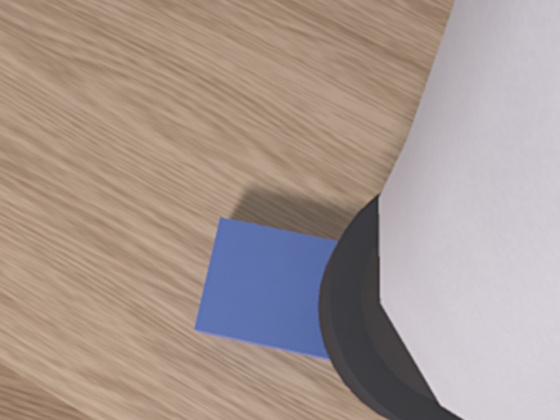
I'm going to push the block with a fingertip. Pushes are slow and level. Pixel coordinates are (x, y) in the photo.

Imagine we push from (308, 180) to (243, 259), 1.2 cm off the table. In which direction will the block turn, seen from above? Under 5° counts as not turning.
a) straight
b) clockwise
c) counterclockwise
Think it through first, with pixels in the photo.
In the photo, it goes mostly down.
The center of mass is at (281, 291).
The push's line passes left of the center of mass.
Pushing down, left of the center of mass, turns it counterclockwise.
Answer: c
